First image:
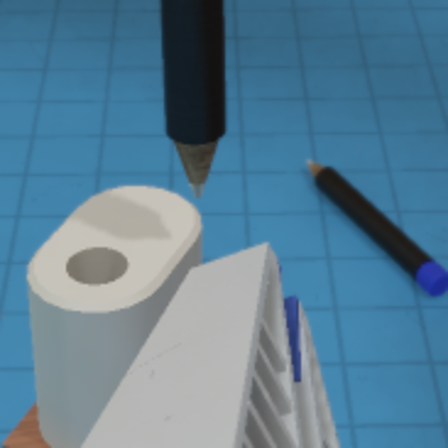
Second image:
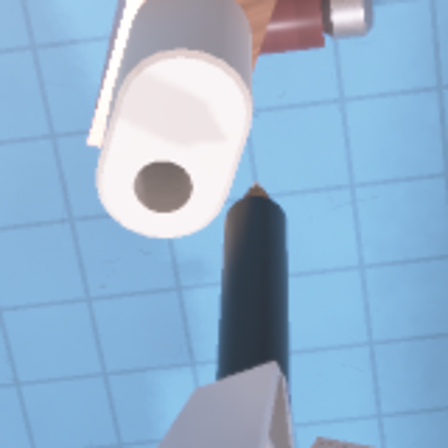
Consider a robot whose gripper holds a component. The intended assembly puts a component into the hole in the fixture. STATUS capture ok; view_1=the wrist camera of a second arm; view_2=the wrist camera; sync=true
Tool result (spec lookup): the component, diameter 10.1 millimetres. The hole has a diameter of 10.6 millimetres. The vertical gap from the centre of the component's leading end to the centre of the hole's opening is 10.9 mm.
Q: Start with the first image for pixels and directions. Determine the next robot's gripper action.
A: Shift the component 17.3 mm left and 3.3 mm toward the camera. Then guide it straight in.
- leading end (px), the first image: (198, 196)
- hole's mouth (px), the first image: (97, 265)
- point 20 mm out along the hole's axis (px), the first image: (91, 165)
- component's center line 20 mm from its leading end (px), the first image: (194, 93)
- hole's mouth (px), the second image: (163, 187)
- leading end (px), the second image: (256, 183)
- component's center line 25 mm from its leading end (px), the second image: (255, 260)
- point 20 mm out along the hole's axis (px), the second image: (157, 243)
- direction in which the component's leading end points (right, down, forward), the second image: [0.01, -0.46, 0.89]
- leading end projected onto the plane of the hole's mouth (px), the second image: (256, 154)
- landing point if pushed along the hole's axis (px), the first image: (198, 249)
